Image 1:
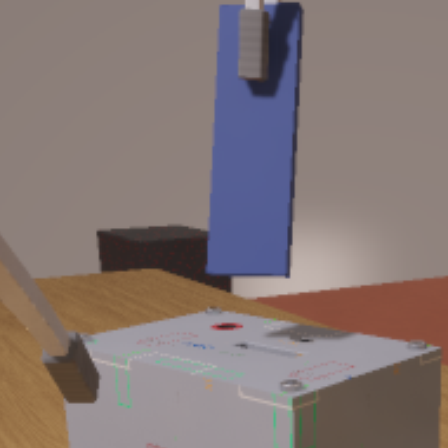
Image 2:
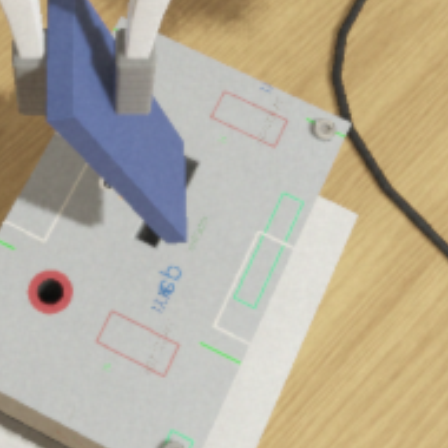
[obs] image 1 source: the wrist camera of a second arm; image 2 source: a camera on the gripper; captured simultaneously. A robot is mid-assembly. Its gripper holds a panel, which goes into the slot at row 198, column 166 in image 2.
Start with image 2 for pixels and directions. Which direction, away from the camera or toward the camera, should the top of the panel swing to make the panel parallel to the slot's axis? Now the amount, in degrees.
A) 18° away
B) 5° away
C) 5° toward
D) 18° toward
B
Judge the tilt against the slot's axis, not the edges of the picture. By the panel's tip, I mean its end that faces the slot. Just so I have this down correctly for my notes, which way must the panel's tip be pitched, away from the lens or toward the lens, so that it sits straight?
Toward
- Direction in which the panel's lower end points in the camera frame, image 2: [0.28, 0.34, 0.90]
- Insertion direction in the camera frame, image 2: [-0.03, 0.36, 0.93]
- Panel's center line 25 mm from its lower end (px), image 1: (252, 191)
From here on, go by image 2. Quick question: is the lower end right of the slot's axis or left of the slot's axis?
Right
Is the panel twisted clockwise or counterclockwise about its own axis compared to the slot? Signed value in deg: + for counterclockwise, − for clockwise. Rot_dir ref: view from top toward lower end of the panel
28
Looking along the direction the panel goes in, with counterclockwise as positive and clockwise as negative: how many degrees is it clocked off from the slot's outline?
28°
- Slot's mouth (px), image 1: (269, 349)
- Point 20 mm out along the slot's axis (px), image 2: (173, 172)
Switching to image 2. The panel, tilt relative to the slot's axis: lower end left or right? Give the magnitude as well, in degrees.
Right, 18°
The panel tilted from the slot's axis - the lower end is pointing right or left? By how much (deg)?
Right, 18°
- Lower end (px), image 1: (248, 275)
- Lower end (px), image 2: (175, 192)
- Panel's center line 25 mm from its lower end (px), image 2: (147, 157)
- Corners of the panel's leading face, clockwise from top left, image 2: (163, 143), (184, 141), (188, 242), (167, 244)
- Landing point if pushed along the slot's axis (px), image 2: (168, 219)
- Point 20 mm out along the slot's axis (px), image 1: (266, 283)
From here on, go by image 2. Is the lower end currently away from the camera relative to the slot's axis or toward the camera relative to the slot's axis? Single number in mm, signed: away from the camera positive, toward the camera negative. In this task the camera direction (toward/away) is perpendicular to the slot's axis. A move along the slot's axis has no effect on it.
-5.3
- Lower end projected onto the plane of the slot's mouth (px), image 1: (251, 348)
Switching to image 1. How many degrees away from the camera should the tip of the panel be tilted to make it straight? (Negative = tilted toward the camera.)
18°
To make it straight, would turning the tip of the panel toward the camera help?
No
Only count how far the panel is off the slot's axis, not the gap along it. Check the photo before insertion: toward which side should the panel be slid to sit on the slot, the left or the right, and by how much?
The right, 5.4 mm
